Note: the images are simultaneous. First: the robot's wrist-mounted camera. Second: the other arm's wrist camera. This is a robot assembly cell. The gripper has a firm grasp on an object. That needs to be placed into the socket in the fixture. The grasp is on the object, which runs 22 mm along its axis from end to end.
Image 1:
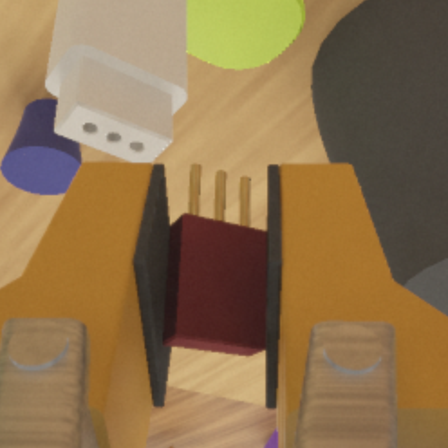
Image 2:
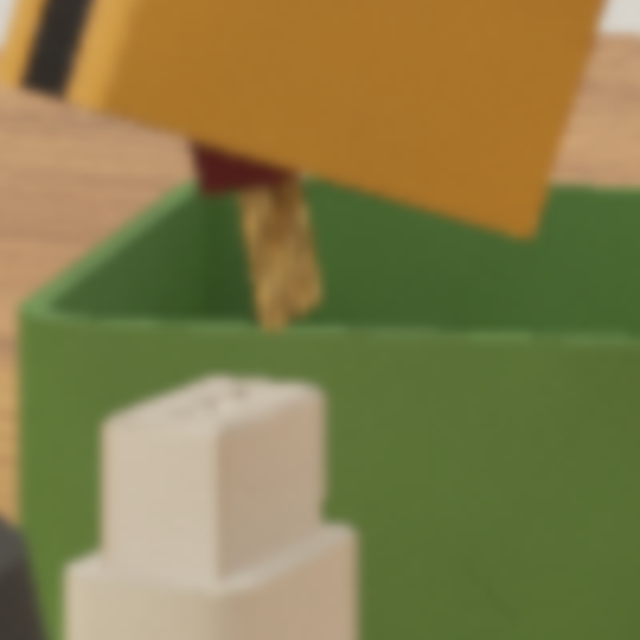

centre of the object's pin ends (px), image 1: x=220, y=172
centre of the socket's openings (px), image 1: x=113, y=138
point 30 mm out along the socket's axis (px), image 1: x=96, y=350
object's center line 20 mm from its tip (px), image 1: x=215, y=327
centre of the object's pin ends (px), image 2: x=292, y=316
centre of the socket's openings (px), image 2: x=215, y=401
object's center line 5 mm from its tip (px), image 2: x=276, y=223
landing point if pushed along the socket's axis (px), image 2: x=291, y=450
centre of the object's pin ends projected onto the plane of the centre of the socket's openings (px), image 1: x=219, y=128
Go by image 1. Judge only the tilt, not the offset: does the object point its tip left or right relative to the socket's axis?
right
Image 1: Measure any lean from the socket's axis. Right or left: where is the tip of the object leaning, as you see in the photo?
right
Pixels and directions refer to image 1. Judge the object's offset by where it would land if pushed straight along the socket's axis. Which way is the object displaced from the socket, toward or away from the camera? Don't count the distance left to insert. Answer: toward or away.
toward
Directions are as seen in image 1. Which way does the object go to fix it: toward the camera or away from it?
Away from the camera, 3 mm.
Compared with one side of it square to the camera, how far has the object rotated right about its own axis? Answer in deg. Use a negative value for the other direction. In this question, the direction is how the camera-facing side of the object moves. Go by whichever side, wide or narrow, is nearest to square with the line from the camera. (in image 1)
25.1
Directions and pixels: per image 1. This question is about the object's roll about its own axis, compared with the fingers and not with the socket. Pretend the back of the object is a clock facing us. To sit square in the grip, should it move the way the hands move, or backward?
It should move backward, 28.6°.
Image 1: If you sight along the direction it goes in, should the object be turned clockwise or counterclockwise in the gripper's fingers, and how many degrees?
Counterclockwise, 28.6 degrees
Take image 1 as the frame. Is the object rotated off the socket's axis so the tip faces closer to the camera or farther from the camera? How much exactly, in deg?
closer, 9.7 degrees
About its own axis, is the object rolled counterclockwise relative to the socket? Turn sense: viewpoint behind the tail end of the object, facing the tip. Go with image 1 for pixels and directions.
yes
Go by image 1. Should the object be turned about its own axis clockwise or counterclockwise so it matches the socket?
clockwise
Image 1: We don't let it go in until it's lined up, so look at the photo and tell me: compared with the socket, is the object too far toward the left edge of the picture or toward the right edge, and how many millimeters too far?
Toward the right edge, 14 mm
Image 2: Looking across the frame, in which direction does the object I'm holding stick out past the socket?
To the right.
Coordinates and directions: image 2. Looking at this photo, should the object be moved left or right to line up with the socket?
It should be moved left.
